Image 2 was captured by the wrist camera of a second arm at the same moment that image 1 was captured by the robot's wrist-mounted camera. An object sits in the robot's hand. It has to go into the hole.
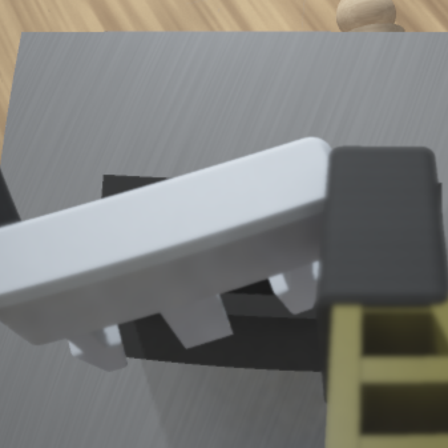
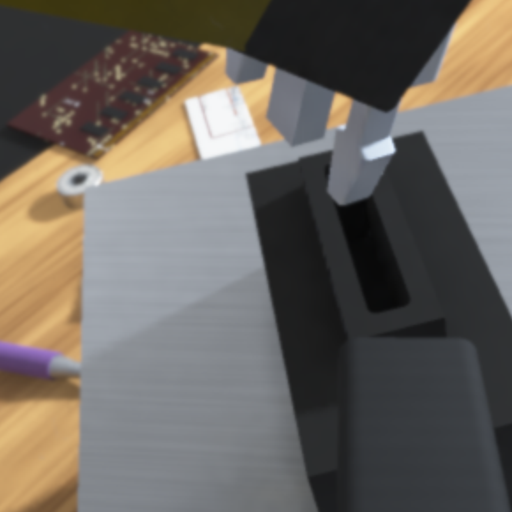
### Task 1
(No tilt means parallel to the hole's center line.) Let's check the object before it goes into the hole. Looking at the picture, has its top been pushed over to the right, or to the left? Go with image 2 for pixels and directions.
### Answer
Right

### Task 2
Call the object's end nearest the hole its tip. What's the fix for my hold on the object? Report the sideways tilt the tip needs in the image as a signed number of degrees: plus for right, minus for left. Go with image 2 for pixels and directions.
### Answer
19.7°

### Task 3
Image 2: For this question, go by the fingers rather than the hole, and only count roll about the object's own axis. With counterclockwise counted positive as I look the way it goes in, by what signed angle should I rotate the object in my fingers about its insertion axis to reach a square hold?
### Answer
-23.7°

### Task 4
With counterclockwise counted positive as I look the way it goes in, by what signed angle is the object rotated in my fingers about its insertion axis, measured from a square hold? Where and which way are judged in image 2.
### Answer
23.7°

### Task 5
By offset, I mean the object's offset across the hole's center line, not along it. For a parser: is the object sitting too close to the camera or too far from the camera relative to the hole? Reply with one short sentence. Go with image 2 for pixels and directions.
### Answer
It is too close to the camera.

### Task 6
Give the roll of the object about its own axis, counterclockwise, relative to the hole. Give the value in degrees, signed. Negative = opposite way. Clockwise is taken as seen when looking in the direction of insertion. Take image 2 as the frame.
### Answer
23.0
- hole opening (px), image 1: (234, 275)
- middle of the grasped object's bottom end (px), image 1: (204, 324)
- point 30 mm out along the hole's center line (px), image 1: (191, 269)
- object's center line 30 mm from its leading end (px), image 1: (162, 244)
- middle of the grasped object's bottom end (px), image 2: (294, 130)
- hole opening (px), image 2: (363, 228)
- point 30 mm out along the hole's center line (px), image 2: (339, 82)
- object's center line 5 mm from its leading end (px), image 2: (300, 103)
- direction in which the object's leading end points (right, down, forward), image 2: [-0.21, 0.71, 0.67]
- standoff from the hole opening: 24.0 mm
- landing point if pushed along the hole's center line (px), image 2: (318, 242)
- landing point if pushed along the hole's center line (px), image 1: (236, 318)

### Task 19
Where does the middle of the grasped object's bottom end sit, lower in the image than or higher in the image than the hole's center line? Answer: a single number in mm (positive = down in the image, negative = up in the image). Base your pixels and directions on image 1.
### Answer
8.0

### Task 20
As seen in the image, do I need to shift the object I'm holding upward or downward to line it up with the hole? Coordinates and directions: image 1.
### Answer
upward
